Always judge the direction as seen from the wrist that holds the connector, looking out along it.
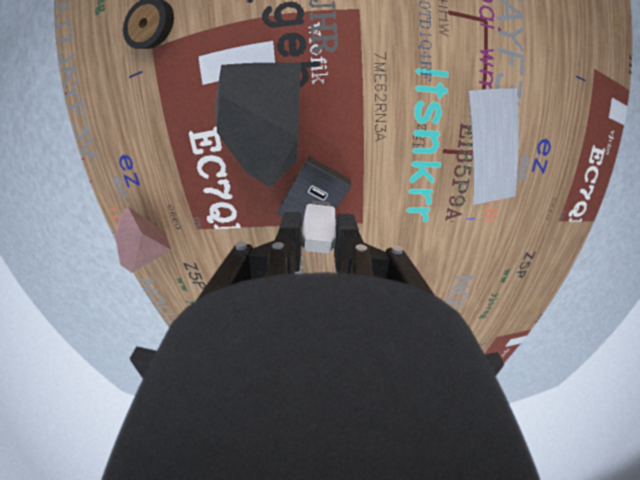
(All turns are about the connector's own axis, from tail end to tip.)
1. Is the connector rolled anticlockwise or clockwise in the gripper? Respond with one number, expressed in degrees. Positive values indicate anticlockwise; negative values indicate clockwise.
-5
